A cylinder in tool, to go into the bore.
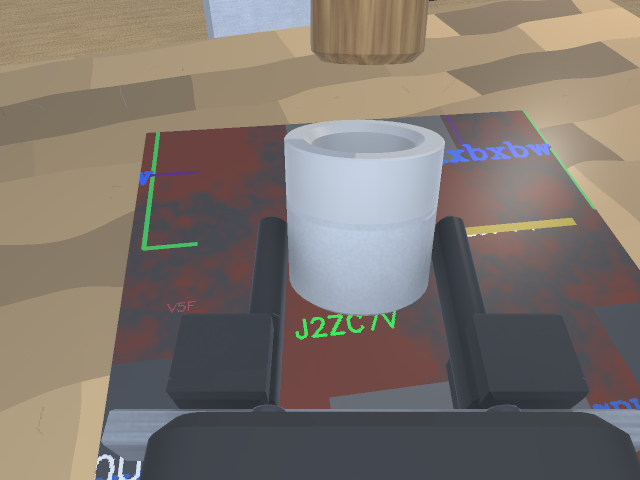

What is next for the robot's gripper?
It's lined up and straight, so push it straight in.
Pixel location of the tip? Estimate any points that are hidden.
(366, 60)
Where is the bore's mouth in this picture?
(363, 136)
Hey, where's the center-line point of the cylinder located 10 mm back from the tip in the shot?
(368, 6)
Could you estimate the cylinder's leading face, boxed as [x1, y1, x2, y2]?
[321, 55, 413, 64]
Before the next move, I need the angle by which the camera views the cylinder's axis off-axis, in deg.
85°
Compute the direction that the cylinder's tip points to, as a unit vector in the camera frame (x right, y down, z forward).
[0.00, 0.90, 0.44]
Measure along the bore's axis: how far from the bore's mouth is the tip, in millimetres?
16.1 mm
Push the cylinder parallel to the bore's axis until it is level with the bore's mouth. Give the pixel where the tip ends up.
(363, 136)
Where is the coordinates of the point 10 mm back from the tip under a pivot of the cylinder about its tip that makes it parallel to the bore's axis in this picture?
(368, 6)
